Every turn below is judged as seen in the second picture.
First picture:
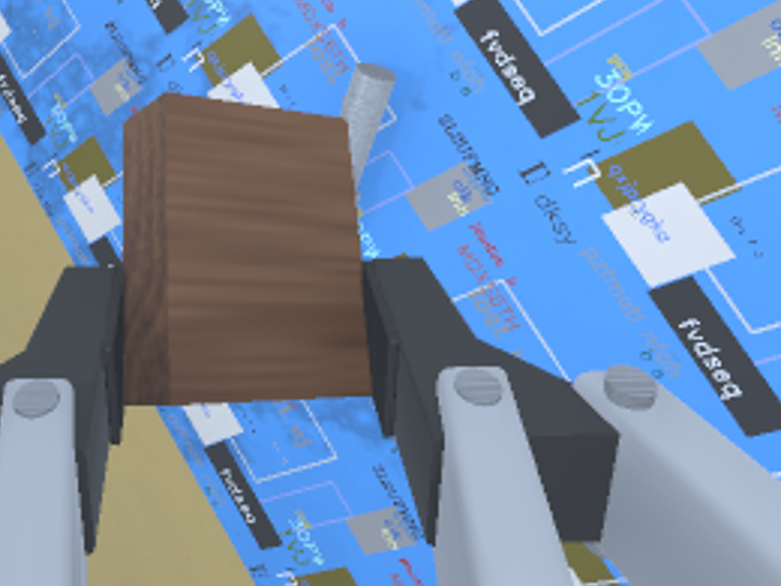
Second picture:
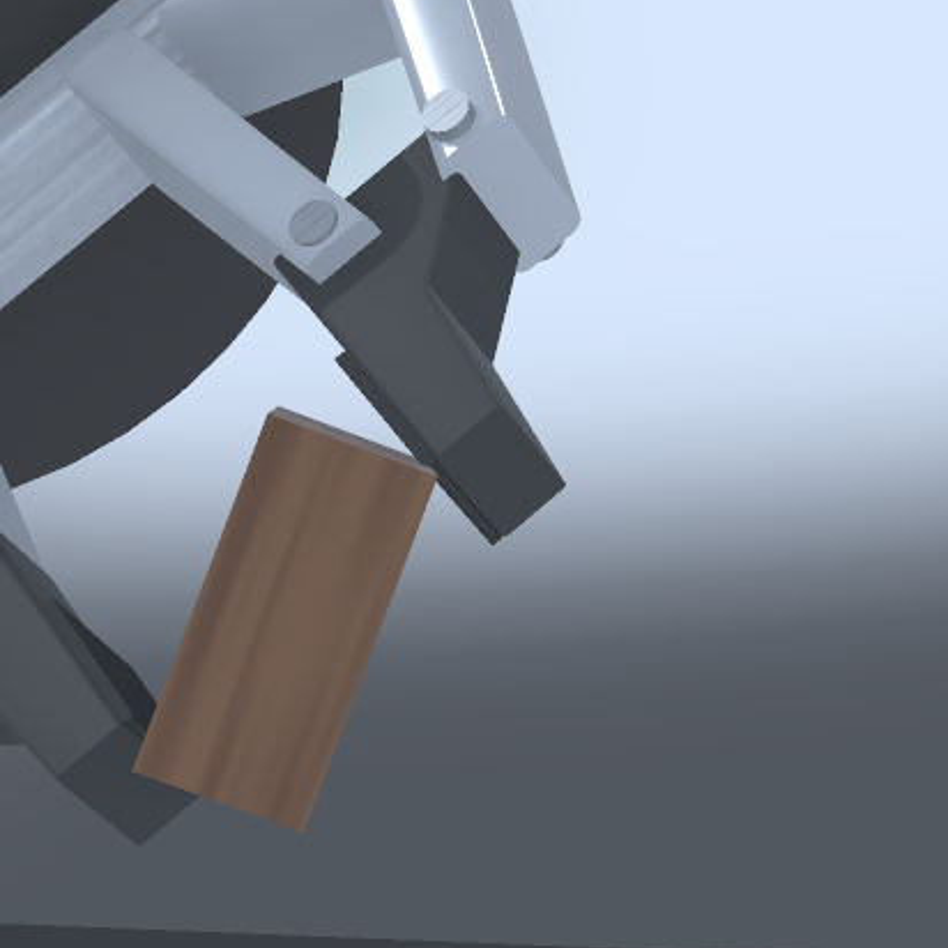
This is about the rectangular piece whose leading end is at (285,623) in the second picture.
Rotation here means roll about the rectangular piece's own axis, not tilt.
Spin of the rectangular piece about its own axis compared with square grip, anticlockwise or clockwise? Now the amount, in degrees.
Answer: 29.1° anticlockwise

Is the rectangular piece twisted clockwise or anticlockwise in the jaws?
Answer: Anticlockwise
